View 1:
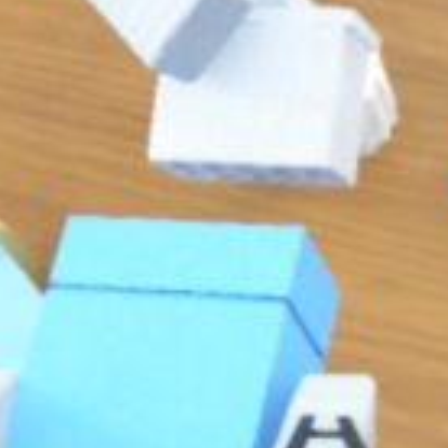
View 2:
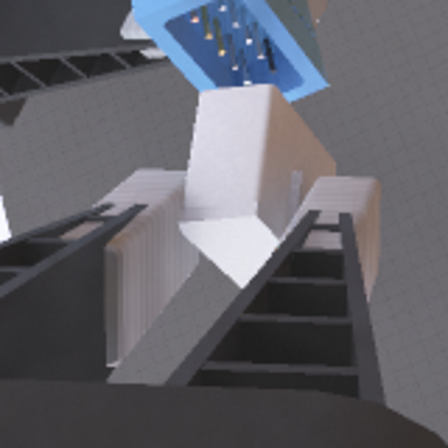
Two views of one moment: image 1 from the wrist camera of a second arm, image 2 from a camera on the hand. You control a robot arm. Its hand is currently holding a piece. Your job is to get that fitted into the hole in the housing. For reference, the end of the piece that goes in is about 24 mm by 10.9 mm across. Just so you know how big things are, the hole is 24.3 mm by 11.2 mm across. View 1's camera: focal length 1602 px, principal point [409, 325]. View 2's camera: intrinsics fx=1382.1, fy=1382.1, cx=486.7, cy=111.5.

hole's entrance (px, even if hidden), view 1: [206, 255]
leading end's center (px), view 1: [251, 174]
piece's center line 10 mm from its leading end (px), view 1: [261, 96]
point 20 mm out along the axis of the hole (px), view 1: [242, 117]
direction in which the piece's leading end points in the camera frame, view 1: [-0.11, 0.99, -0.12]
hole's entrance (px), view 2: [237, 55]
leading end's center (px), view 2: [271, 129]
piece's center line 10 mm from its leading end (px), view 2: [263, 194]
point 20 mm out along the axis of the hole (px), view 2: [261, 168]
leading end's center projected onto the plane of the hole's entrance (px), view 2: [255, 58]
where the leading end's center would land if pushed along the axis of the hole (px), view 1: [228, 264]
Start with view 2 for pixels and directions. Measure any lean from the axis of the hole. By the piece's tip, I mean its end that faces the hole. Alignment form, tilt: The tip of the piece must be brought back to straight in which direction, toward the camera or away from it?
The tip must be brought back 7° away from the camera.
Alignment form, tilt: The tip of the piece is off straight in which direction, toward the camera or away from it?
The tip is off straight by 7° toward the camera.
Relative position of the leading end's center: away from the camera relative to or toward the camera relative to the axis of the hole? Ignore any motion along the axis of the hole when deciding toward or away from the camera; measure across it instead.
away
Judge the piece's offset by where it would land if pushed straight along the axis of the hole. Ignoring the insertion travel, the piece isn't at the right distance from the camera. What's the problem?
It's too far from the camera.
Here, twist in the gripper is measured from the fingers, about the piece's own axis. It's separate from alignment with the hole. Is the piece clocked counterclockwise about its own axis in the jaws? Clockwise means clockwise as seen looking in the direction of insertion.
yes
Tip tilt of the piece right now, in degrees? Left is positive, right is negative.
-17°
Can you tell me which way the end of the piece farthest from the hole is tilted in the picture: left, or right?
Left
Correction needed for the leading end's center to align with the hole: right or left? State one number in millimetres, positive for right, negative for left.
-2.5
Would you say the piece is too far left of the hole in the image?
No
